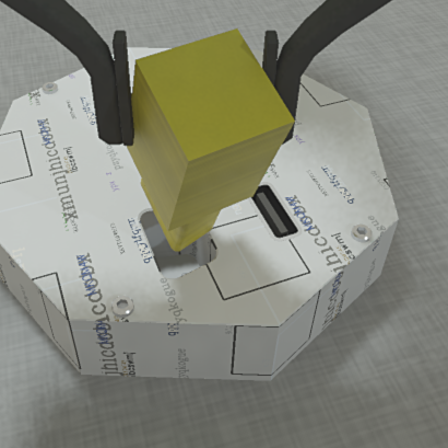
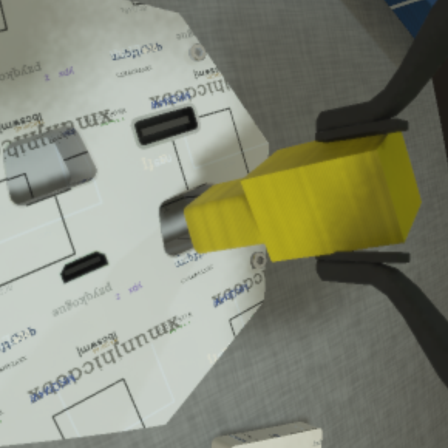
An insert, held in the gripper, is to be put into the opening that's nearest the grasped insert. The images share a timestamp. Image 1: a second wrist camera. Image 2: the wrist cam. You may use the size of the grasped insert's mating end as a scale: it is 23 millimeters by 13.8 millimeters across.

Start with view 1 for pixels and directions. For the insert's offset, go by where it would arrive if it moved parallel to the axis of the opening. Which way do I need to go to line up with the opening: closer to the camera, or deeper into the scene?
Closer to the camera.

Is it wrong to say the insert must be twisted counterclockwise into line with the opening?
Yes

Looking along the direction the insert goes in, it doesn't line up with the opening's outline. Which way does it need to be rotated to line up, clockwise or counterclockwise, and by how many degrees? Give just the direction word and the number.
clockwise 7.5

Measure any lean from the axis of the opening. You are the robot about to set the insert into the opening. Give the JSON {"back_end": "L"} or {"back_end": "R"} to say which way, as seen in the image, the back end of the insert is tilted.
{"back_end": "R"}

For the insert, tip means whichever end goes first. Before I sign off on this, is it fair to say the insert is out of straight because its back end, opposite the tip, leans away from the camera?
No

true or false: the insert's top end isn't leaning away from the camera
true
